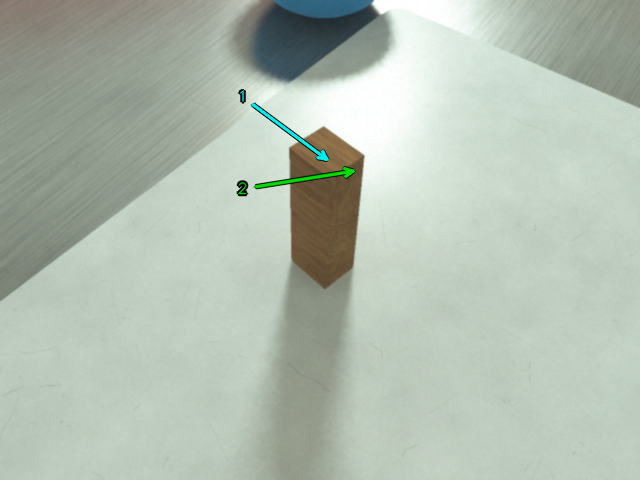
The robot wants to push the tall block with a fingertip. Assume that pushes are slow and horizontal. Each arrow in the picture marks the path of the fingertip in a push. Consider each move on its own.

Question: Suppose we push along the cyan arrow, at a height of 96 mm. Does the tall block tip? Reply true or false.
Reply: true

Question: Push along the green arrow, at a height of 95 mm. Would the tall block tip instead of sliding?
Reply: Yes
